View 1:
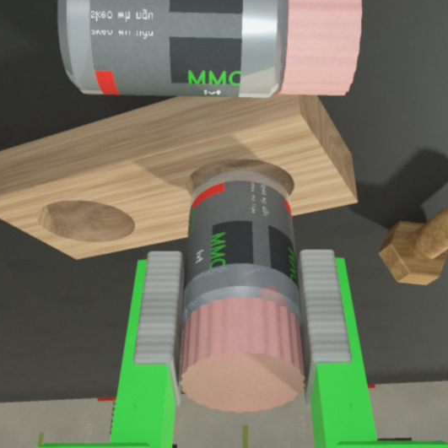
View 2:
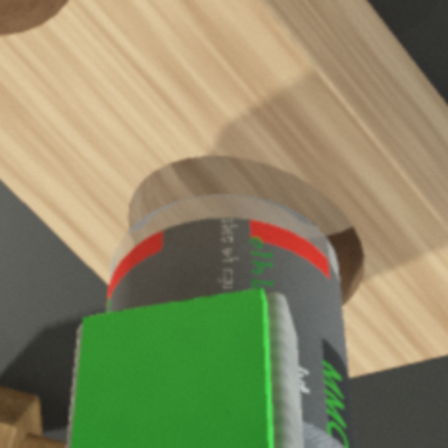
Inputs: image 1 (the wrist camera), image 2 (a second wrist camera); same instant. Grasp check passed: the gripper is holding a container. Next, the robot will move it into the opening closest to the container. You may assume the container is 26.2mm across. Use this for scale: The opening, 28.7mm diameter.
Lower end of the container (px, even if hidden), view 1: x=240, y=200
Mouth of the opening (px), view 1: x=240, y=187
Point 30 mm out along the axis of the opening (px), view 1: x=240, y=298
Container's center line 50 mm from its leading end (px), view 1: x=242, y=384
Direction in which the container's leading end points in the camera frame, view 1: [0.00, -0.66, 0.76]
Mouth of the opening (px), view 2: x=244, y=244
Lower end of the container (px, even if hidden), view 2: x=223, y=264
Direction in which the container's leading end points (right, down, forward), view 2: [0.00, -0.66, 0.76]
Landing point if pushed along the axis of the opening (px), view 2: x=230, y=244
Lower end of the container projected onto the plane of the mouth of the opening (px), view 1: x=240, y=190
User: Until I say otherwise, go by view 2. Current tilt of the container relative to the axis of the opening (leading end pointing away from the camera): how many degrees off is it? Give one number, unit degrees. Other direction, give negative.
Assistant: 6.6
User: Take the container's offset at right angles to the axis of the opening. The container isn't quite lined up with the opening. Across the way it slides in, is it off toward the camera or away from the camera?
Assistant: away
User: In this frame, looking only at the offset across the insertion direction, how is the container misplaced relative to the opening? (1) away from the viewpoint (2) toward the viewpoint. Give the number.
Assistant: 1
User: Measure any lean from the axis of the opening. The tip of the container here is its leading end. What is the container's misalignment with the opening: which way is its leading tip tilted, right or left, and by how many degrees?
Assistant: Left, 14.5 degrees
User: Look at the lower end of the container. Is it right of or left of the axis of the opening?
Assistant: Left
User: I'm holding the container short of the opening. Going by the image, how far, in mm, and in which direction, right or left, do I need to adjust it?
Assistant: 1.5 mm, right
